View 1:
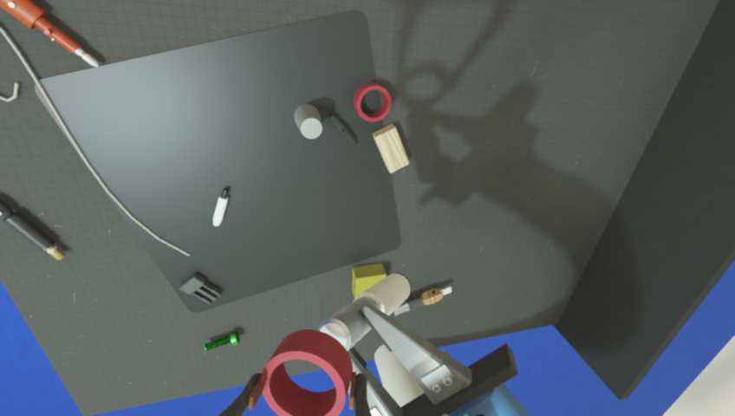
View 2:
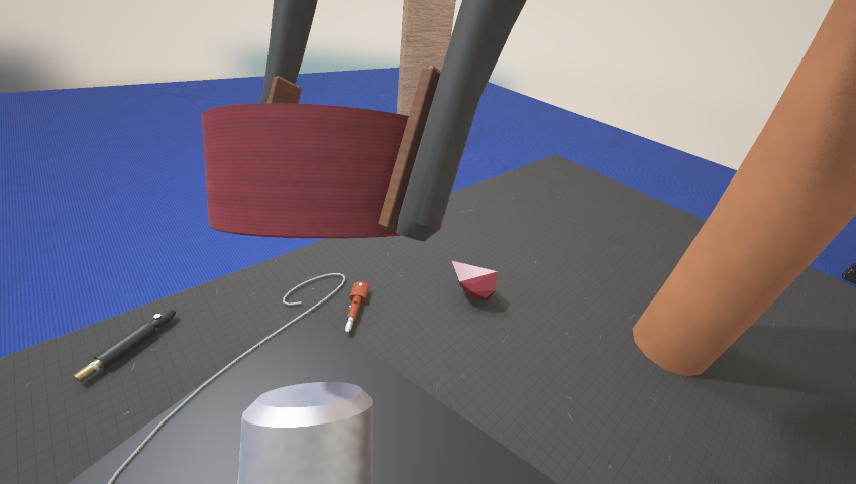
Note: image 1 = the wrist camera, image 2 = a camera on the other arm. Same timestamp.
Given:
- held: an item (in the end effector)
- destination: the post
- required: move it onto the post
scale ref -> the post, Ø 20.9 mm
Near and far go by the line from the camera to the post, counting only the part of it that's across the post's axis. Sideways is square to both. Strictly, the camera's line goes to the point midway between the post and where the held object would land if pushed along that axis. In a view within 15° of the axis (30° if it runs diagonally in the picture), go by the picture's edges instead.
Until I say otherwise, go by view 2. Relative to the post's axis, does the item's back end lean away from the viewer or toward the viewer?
Toward
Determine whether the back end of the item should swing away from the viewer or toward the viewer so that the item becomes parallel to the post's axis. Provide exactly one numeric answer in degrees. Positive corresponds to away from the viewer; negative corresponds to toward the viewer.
18
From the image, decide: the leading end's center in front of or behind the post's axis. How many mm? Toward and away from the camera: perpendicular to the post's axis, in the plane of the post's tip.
In front, 4.9 mm
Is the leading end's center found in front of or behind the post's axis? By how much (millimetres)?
In front, 4.9 mm
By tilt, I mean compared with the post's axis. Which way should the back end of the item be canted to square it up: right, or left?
It should be canted right.
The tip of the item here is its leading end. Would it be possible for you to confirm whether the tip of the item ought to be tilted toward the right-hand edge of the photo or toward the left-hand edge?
It ought to be tilted toward the left-hand edge.
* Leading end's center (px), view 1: [313, 364]
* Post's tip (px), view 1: [332, 338]
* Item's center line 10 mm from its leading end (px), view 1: [306, 380]
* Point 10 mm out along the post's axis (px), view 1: [323, 345]
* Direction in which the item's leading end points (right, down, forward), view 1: [0.15, -0.22, 0.96]
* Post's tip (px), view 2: [311, 393]
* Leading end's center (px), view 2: [335, 223]
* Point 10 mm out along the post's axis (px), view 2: [313, 333]
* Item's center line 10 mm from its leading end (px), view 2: [334, 164]
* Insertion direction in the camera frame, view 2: [0.02, 0.99, -0.17]
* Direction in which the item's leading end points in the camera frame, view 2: [-0.03, 0.99, 0.15]
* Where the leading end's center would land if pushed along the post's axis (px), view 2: [331, 398]
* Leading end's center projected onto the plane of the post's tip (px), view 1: [341, 340]
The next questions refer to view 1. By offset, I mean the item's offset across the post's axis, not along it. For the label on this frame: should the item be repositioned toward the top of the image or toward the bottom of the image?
Top
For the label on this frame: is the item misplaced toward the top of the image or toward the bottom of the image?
Bottom
